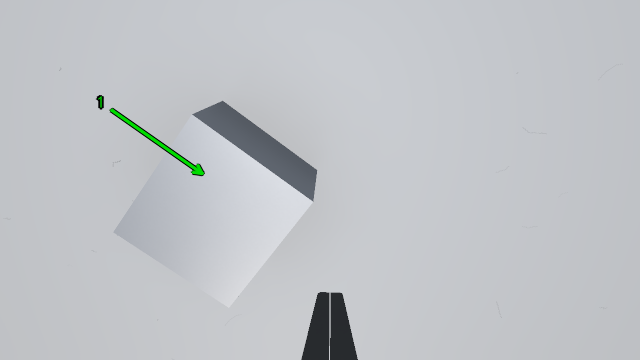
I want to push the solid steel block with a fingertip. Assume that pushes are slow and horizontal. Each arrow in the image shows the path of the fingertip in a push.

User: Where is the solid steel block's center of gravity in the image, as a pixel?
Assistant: (225, 198)
